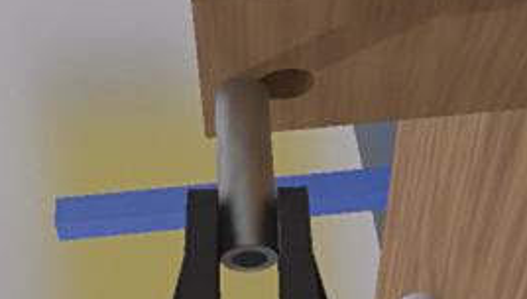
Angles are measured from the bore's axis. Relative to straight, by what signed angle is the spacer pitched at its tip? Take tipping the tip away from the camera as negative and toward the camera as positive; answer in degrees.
-7.8°

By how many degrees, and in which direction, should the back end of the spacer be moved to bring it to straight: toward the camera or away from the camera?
7.8°, away from the camera

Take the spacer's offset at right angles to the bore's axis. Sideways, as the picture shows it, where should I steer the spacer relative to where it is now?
Further right

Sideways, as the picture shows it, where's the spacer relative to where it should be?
Too far left

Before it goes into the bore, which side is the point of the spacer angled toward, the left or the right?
It's angled toward the right.

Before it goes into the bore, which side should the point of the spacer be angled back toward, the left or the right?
It should be angled back toward the left.

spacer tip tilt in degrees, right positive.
2.6
